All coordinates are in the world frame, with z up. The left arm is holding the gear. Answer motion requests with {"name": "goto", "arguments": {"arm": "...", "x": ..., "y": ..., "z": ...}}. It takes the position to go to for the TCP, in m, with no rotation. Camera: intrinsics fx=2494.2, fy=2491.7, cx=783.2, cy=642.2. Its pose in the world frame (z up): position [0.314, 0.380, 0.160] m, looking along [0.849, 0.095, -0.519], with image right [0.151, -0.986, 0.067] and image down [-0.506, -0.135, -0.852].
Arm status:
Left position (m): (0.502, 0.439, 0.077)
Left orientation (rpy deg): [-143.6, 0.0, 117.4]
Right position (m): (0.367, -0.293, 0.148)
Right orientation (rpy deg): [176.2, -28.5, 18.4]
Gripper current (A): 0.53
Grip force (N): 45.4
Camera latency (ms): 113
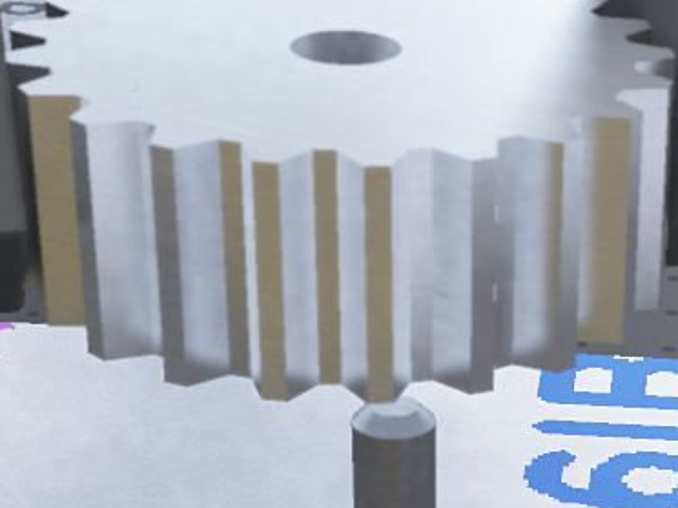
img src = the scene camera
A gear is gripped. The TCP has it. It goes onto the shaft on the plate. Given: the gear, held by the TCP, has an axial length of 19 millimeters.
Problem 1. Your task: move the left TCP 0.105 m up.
{"name": "goto", "arguments": {"arm": "left", "x": 0.502, "y": 0.439, "z": 0.182}}
